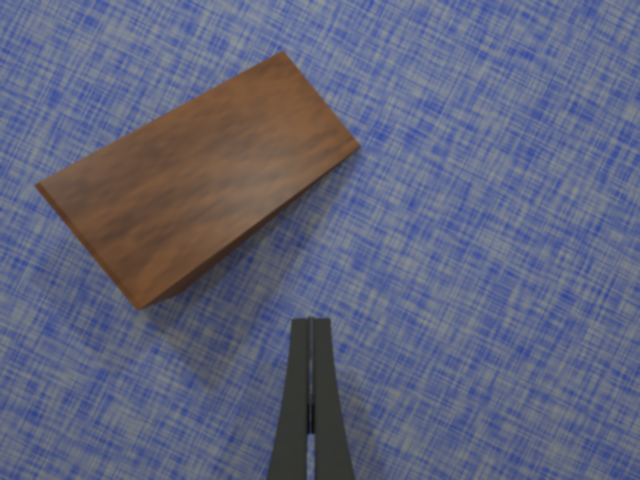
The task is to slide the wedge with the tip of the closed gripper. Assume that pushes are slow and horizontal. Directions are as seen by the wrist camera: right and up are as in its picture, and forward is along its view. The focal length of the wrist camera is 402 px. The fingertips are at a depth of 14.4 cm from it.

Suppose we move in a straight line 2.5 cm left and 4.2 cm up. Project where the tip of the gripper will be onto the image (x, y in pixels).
[240, 216]

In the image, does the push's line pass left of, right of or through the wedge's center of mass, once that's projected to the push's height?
Right of it

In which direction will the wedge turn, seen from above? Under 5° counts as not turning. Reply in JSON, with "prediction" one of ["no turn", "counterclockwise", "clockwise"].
{"prediction": "counterclockwise"}

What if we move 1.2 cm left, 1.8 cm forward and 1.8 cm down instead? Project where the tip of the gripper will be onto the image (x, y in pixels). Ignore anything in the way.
[282, 365]

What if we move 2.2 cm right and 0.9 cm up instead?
[371, 307]

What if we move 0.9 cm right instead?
[336, 331]
